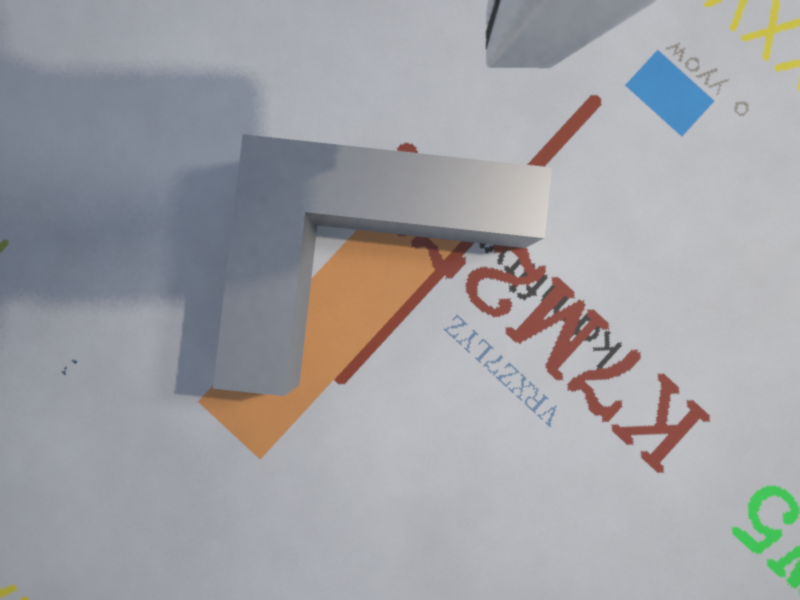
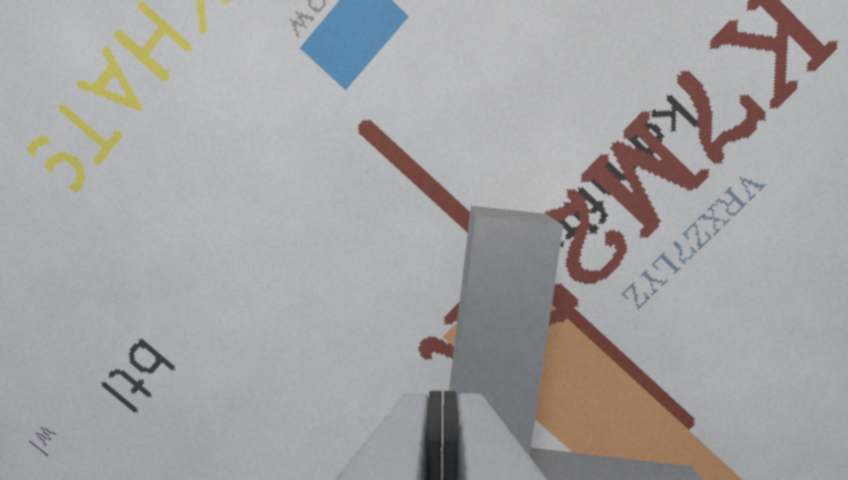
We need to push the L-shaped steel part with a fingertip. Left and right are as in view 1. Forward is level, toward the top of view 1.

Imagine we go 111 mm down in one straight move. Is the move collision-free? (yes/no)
no
